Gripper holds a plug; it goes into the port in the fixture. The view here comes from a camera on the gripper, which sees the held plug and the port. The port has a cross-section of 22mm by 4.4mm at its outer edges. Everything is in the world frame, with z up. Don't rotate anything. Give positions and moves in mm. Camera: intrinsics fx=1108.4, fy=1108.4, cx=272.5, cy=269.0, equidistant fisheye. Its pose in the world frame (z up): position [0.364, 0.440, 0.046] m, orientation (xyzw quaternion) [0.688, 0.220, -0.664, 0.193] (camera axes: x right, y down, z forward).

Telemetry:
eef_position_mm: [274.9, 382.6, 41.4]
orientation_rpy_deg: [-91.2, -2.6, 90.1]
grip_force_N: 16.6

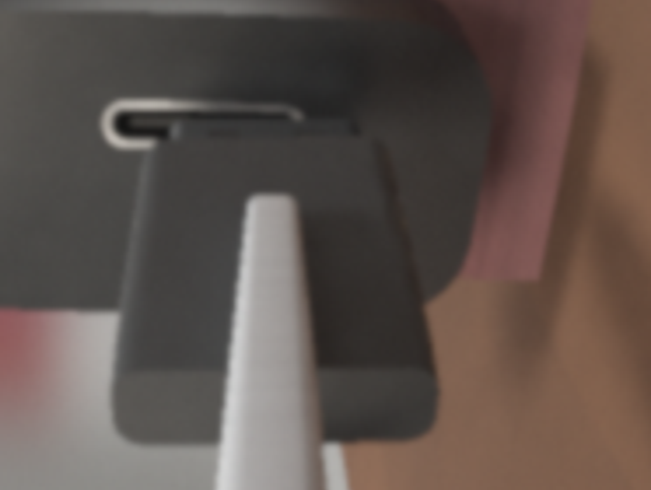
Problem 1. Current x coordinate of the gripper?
274.9 mm

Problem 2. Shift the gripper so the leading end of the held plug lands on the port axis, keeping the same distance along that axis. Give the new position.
[274.9, 381.6, 48.7]
